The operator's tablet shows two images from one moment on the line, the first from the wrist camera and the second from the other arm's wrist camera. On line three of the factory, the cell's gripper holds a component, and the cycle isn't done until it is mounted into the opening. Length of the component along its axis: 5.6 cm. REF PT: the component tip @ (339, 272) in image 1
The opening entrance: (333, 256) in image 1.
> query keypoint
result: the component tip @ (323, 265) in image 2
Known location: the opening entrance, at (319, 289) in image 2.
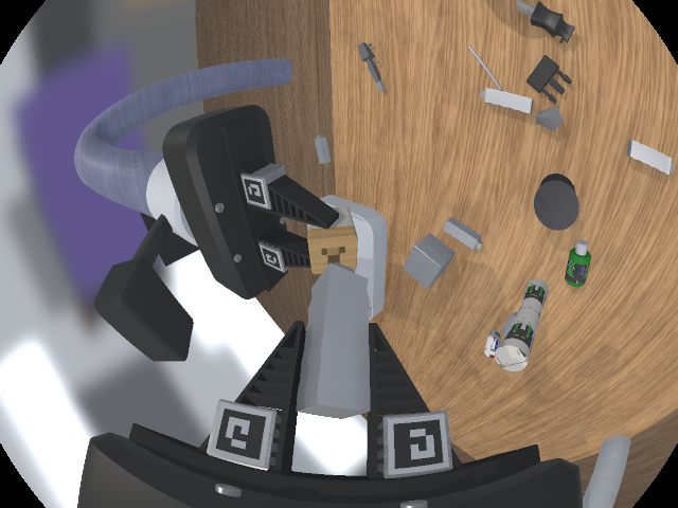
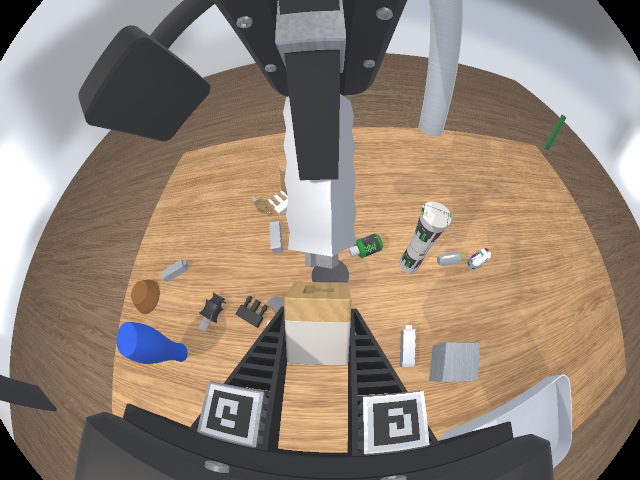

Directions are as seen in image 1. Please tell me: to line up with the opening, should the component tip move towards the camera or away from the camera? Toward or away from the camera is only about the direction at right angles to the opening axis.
Towards
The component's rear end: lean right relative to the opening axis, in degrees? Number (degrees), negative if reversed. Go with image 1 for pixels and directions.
-9
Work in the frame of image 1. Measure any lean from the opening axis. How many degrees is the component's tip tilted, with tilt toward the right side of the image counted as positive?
9°
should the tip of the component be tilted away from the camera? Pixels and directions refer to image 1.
no
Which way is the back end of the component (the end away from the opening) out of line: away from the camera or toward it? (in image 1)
Toward it
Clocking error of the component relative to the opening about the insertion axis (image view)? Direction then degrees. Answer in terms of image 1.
CW 30 deg
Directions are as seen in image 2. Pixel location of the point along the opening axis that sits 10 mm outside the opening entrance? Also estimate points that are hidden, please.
(319, 260)
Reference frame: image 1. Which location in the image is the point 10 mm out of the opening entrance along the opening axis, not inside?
(336, 273)
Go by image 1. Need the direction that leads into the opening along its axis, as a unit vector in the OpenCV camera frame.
[-0.12, -0.67, 0.74]
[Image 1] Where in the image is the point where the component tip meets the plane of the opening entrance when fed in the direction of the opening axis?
(337, 258)
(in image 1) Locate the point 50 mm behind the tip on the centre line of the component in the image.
(332, 392)
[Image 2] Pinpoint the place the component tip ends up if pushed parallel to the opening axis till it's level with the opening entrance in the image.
(323, 288)
